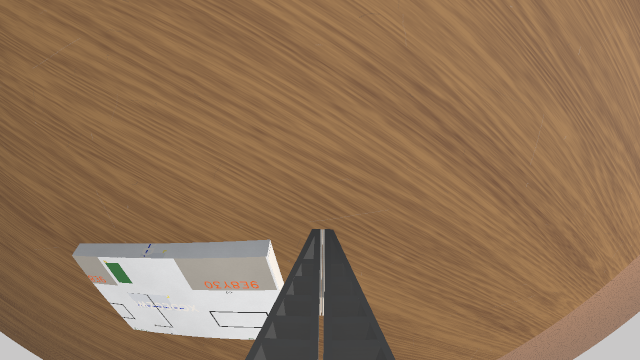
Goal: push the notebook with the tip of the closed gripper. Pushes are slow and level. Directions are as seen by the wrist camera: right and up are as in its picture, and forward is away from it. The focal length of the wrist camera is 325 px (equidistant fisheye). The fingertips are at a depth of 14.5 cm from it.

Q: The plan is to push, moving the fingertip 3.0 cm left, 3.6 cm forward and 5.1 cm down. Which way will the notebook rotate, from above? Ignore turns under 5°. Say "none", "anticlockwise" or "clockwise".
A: clockwise

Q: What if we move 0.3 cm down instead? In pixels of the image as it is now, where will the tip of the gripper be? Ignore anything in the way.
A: (322, 245)
